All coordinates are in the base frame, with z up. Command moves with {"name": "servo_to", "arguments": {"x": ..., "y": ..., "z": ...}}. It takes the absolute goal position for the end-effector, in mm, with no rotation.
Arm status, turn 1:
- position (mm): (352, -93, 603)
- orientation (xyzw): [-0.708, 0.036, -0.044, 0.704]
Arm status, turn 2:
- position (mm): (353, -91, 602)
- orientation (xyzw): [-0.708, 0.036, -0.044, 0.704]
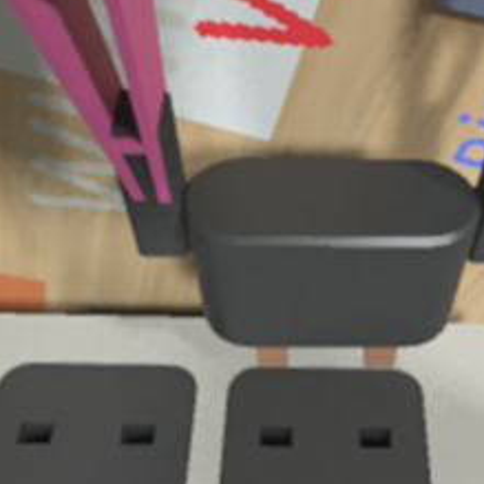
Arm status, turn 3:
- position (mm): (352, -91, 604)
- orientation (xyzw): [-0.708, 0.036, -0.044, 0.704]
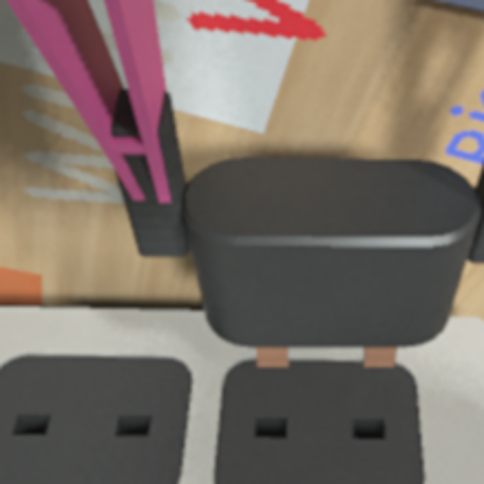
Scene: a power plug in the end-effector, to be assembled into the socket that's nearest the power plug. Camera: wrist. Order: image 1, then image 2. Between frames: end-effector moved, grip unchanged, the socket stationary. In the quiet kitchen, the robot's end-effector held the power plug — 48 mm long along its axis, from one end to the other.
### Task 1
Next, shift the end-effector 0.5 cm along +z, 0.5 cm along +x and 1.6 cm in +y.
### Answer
{"name": "servo_to", "arguments": {"x": 357, "y": -75, "z": 609}}
